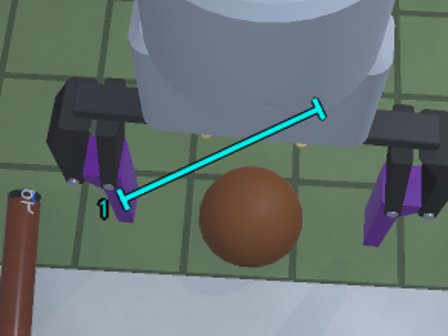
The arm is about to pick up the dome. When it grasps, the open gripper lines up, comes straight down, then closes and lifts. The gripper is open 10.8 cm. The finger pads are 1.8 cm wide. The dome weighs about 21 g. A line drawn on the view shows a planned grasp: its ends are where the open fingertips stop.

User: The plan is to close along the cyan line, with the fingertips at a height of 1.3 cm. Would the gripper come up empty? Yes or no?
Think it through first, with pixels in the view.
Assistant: Open fingertips: [123, 199] and [318, 108]
Way in: clear.
Between the pads: nothing. They close 0.1 cm to the side of it.
Answer: Yes
